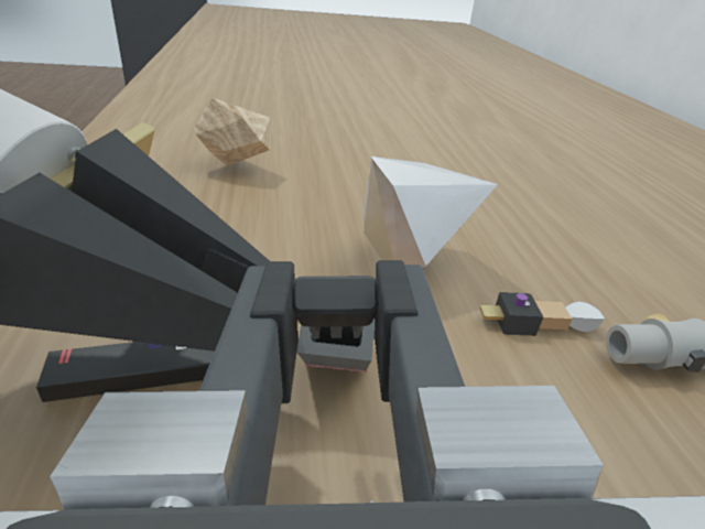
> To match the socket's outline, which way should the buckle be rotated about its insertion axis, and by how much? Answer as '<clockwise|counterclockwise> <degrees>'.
clockwise 7
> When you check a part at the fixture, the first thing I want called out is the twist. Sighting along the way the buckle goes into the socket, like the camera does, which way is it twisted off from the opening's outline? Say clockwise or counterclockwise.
counterclockwise
